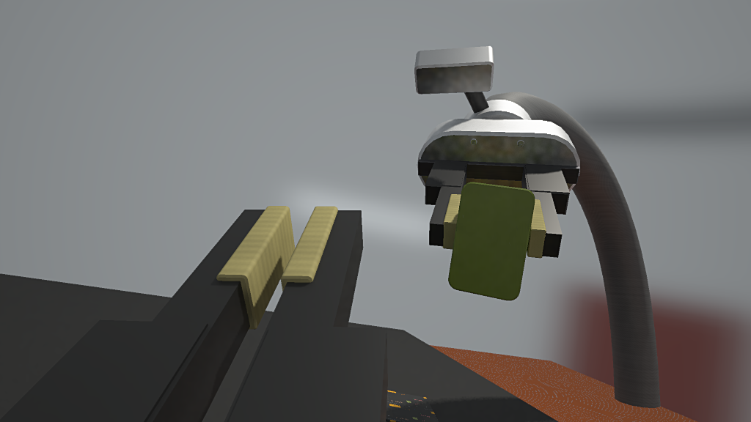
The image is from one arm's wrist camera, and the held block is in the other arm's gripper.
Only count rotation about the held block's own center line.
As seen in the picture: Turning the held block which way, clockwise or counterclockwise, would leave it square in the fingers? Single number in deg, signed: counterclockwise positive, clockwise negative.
+4

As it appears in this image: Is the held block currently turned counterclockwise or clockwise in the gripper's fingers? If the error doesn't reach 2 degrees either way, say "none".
Clockwise
